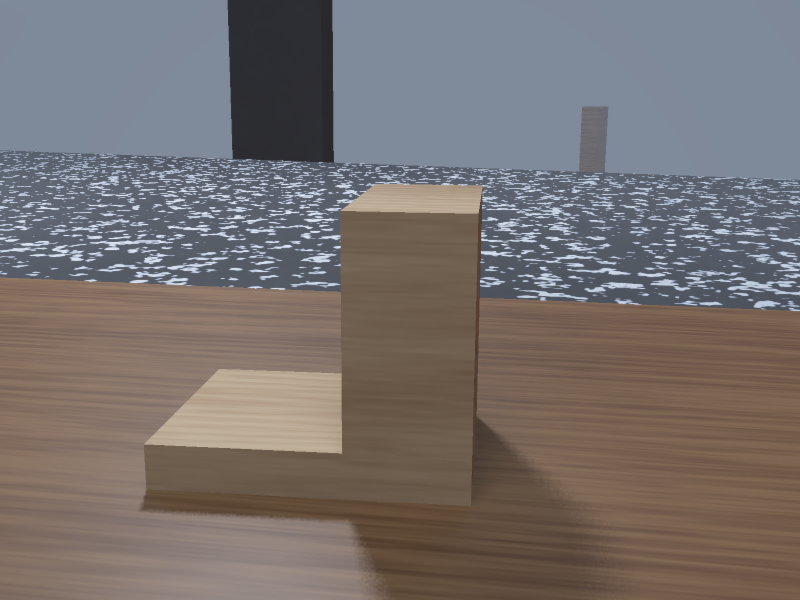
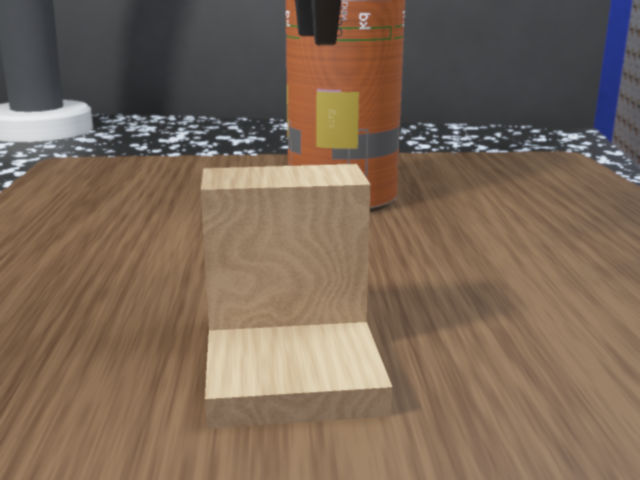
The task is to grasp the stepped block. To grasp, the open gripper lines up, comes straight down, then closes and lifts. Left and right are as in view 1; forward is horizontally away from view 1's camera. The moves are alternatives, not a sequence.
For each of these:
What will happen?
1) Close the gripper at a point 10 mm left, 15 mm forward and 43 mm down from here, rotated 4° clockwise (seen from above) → The fingers miss it, and close on air.
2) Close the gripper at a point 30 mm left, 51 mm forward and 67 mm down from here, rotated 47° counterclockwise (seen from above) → The fingers miss it, and close on air.
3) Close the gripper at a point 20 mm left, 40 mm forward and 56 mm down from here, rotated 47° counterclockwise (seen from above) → It slips out as the fingers close.
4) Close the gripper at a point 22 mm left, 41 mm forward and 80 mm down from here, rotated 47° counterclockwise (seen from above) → It slips out as the fingers close.
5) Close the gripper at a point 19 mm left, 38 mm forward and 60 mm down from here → A finger hits the stepped block on the way in.
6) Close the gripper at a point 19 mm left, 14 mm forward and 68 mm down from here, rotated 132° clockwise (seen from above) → A finger hits the stepped block on the way in.
